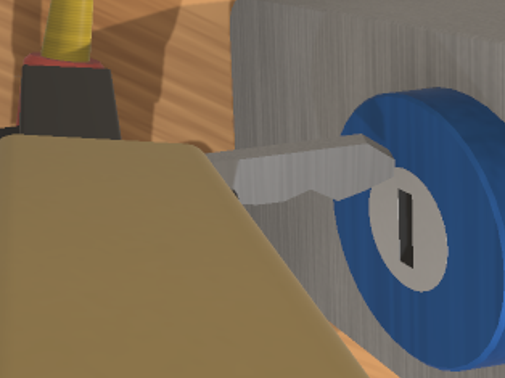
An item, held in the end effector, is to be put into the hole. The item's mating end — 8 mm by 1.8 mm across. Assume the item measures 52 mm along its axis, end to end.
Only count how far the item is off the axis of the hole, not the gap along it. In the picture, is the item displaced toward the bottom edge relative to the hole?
No
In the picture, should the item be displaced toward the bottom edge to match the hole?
Yes
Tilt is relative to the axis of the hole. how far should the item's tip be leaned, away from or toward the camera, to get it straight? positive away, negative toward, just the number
+15°
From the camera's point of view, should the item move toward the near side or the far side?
Toward the far side.
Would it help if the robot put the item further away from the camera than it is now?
Yes
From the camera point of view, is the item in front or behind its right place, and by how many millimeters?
In front, 3 mm
